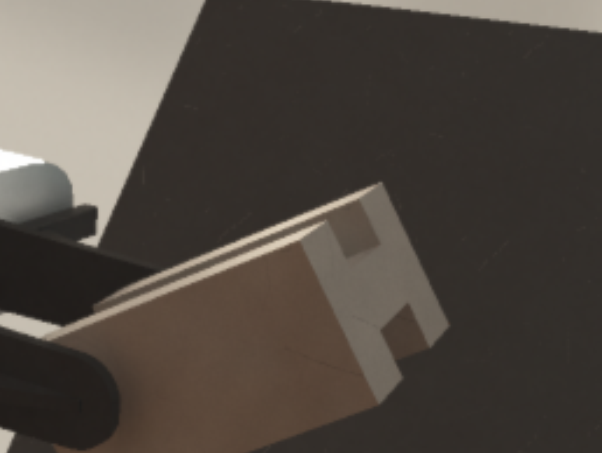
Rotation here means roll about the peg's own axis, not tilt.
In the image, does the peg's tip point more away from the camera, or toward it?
toward
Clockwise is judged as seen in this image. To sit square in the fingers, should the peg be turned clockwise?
yes
